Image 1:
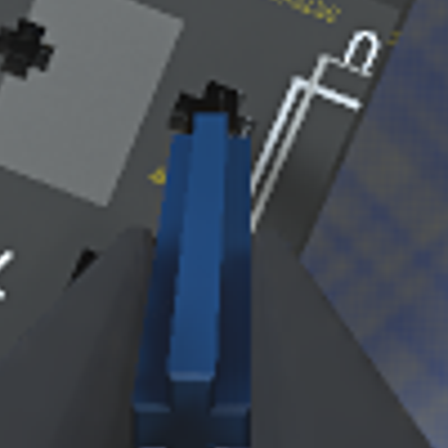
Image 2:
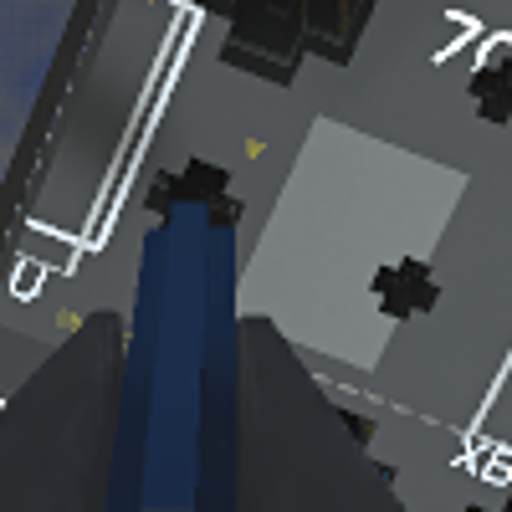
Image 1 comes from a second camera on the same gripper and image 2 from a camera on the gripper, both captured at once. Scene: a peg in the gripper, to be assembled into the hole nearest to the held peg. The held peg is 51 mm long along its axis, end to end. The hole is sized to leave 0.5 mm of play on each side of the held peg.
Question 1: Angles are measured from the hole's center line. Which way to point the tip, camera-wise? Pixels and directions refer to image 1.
Away from the camera.
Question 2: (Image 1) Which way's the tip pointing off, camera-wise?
Toward the camera.
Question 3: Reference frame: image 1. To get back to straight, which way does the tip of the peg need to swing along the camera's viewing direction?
Away from the camera
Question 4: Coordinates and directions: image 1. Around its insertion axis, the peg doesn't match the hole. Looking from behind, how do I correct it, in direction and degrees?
Clockwise by 22°
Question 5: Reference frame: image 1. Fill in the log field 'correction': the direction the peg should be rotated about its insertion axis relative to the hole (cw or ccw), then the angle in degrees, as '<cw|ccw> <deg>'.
cw 22
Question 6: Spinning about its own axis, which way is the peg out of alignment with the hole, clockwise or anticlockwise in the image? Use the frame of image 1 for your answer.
It's out anticlockwise.
